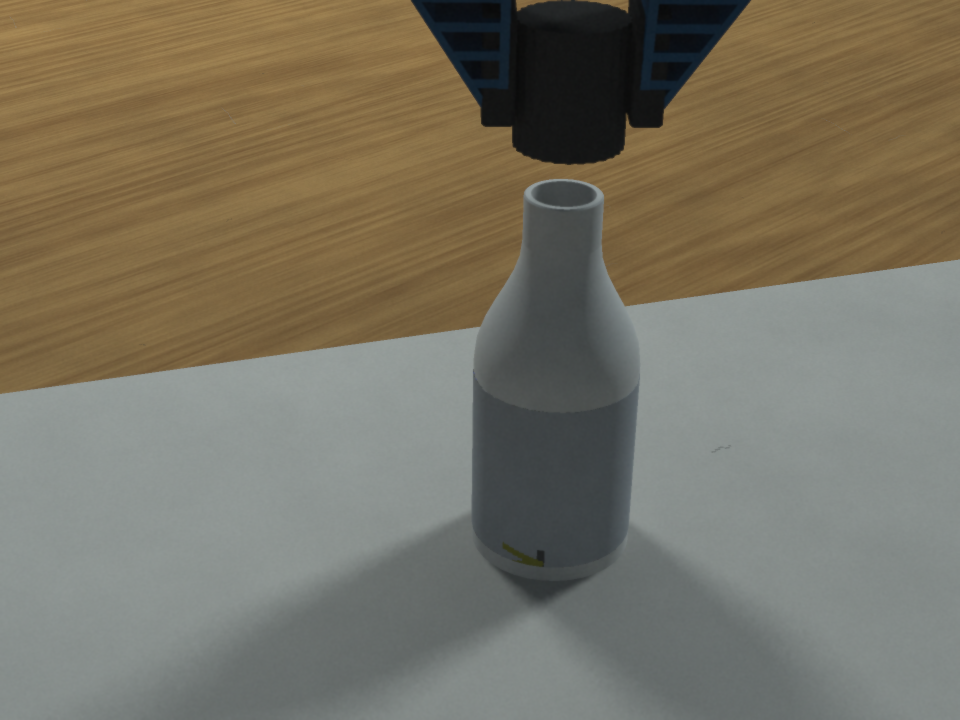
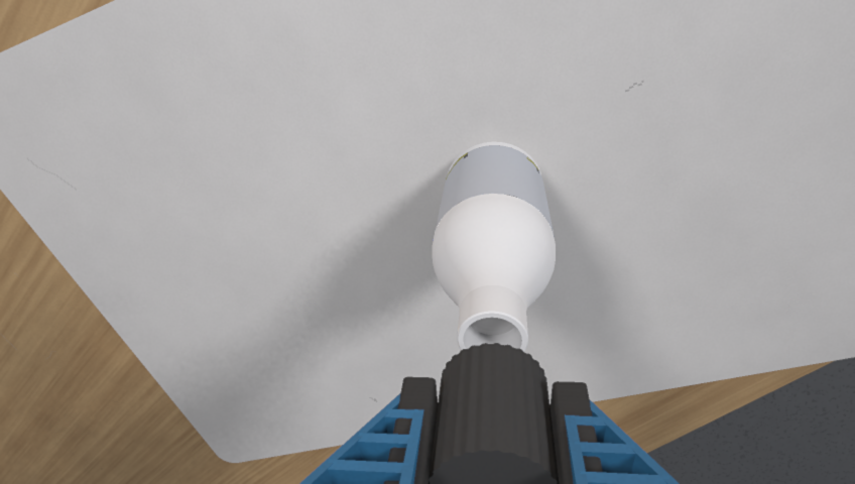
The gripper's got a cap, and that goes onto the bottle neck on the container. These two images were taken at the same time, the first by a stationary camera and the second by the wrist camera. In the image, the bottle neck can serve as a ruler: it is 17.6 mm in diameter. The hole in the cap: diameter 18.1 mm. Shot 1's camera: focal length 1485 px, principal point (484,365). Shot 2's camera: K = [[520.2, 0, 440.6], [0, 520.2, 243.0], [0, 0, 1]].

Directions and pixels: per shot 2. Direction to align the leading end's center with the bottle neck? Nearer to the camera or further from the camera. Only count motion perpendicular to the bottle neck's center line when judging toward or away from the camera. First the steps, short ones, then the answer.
Shot 2: leading end at (493,383), bottle neck at (492,340)
Shot 1: leading end at (568,143), bottle neck at (563,193)
Let g be the gap along the axis, d the offset away from shot 2's camera, and s the offset to the right in shot 2
s ≈ 0.3 mm
In shot 2 it looks 9.6 mm out along the axis: 0.65 g + 0.76 d = 9.6
In shot 1 it looks 10.6 mm out along the axis: 0.92 g - 0.39 d + 0.03 s = 10.6
Solving: g = 12.4 mm, d = 2.0 mm
Answer: Nearer
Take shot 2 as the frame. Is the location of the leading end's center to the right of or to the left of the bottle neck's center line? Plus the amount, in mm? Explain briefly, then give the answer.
Leading end at (493,383), bottle neck at (492,340)
Gap along the axis ≈ 12.4 mm
Pushed straight on, it lands at (493,346)
Its miss has a component of 1.2 px to the right
Scale that way ≈ 4.08 px/mm
Offset = 1.2 / 4.08 = 0.3 mm
Answer: Right, 0.3 mm
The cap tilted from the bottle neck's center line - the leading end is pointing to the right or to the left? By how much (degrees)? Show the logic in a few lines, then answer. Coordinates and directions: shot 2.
Leading end at (493,383)
20 mm back along its center line: (493,458)
If it were straight, that would be at (493,458)
The difference has a component of 0.0 px to the right
At about 5.18 px/mm, that's 0.0 / 5.18 = 0.0 mm
Its tail end leans asin(0.0 / 20) = 0° that way
Answer: 0°
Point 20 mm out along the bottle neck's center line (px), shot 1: (567,106)
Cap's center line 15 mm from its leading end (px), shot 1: (571,75)
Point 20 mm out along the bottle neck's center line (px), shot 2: (492,402)
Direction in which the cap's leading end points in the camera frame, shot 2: [0.09, -0.50, 0.86]
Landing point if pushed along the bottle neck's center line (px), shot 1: (565,197)
